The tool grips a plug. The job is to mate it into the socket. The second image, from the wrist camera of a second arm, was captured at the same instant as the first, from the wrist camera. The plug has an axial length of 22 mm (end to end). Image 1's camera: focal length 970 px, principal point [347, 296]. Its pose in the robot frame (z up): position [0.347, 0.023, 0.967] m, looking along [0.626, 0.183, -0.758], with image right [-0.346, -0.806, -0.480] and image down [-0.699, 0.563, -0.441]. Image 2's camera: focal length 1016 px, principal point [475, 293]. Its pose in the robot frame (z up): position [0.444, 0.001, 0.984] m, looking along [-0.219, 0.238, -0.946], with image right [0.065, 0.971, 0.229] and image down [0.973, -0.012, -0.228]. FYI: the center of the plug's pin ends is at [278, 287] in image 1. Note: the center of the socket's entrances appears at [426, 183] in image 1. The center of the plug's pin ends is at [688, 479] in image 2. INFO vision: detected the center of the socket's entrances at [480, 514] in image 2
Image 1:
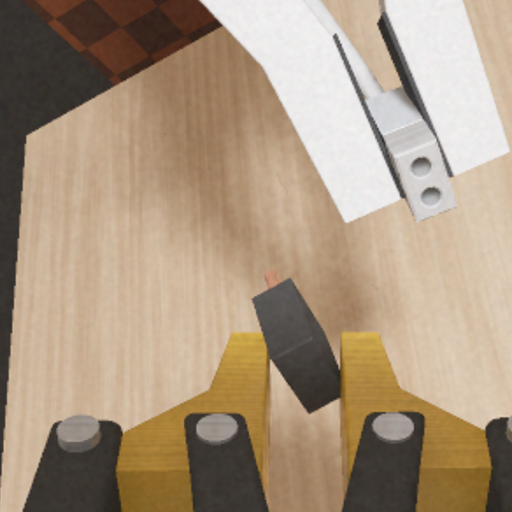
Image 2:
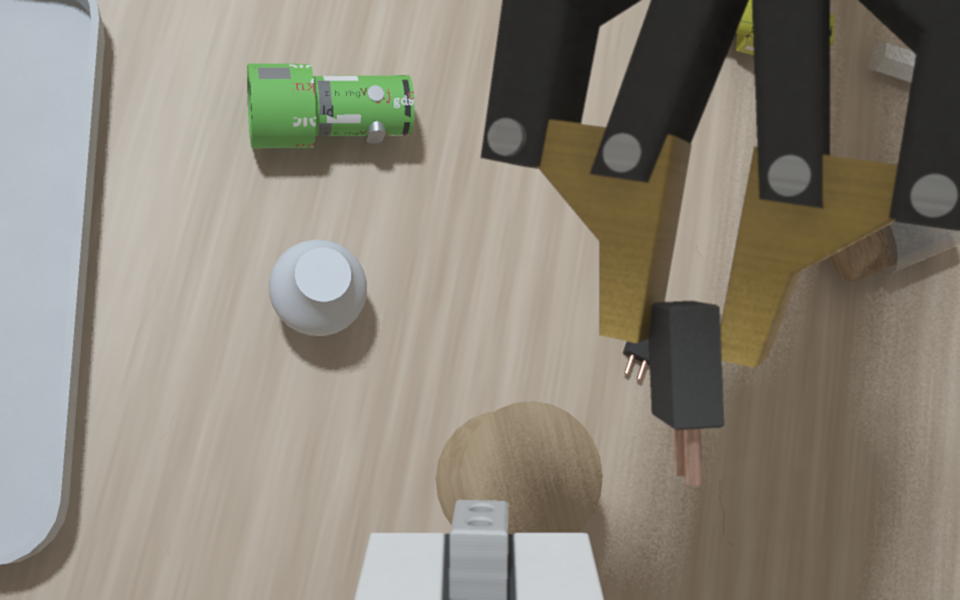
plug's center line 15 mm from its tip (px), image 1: [300, 346]
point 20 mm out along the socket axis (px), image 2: [483, 350]
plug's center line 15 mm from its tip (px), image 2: [683, 359]
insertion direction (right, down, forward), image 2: [-0.02, 0.99, 0.11]
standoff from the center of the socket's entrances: 3 mm
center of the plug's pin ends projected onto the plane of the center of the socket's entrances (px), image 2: [687, 506]
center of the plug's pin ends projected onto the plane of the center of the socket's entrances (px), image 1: [276, 276]
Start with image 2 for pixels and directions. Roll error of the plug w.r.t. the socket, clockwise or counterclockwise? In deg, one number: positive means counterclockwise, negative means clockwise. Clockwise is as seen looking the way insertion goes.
6
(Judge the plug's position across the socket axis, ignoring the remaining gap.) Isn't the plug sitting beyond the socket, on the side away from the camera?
Yes
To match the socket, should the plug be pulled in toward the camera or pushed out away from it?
Pulled in
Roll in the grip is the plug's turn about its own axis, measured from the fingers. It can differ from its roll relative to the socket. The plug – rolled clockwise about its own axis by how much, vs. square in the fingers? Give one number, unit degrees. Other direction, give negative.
-26
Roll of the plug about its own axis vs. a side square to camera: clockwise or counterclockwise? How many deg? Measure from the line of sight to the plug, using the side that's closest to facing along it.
counterclockwise, 15°
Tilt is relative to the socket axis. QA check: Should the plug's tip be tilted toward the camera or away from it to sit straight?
The tip should be tilted 3° away from the camera.
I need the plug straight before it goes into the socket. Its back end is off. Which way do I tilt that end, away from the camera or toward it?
Toward the camera.
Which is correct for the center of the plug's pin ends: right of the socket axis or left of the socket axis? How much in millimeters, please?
right, 25 mm
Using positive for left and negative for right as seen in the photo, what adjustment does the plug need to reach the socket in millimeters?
+25 mm
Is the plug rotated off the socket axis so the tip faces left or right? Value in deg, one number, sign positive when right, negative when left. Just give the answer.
4
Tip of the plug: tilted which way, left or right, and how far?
4° to the right
